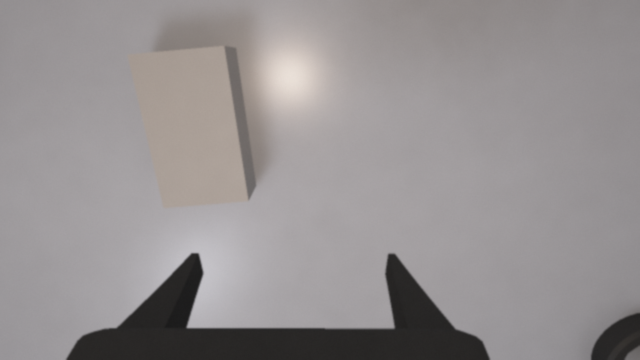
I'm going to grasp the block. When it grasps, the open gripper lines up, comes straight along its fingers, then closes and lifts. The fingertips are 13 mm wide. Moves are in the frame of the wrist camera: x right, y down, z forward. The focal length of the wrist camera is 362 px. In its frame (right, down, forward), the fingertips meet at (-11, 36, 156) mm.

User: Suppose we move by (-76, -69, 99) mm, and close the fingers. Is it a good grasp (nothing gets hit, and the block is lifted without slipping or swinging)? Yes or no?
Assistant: Yes
